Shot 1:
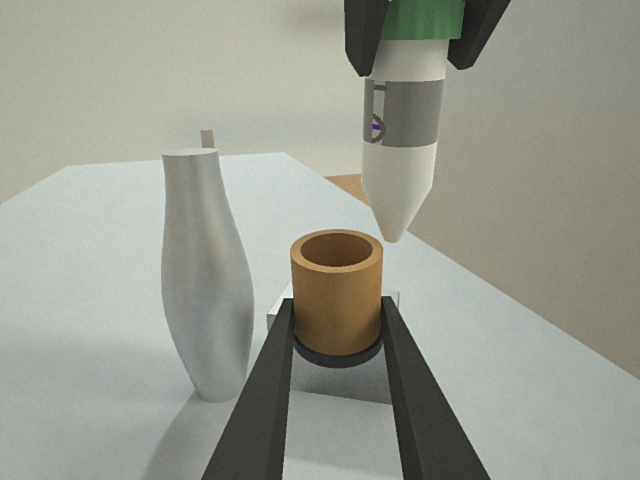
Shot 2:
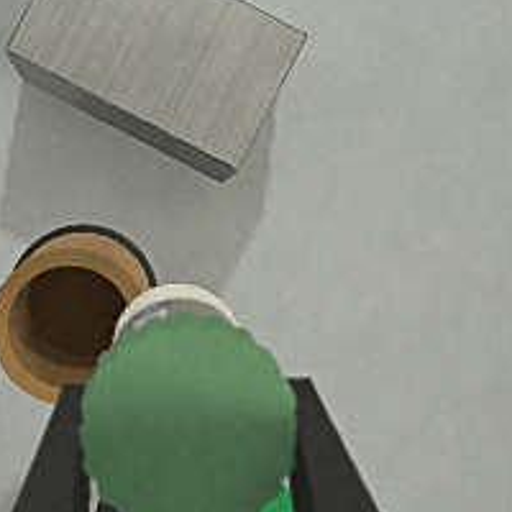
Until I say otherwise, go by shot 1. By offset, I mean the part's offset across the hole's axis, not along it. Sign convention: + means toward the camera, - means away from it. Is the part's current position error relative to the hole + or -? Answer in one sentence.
The error is -.

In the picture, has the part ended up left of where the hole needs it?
No

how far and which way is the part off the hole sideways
17.4 mm right
